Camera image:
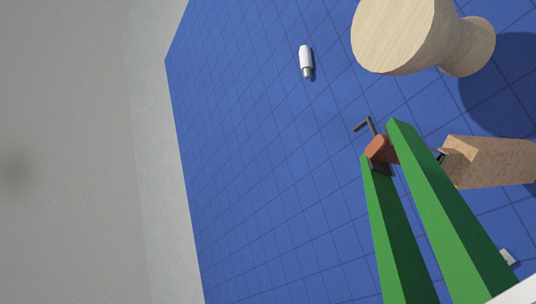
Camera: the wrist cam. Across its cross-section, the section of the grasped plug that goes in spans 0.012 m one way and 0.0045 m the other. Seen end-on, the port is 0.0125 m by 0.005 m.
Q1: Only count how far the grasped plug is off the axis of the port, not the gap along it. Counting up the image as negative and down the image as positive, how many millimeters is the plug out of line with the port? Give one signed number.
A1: -2.2 mm

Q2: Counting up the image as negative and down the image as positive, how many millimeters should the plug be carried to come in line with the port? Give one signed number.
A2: +2.2 mm

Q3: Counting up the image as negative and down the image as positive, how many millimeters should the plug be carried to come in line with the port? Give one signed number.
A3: +2.2 mm

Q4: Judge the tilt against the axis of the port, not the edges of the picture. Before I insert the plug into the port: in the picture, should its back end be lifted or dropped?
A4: Dropped

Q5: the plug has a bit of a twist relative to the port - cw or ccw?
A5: cw

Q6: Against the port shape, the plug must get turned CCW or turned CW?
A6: CCW

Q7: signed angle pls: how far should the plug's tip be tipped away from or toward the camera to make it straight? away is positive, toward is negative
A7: +3°

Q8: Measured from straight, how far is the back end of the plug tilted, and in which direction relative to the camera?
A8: 3°, away from the camera

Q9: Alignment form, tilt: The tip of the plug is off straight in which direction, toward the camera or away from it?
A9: The tip is off straight by 3° toward the camera.
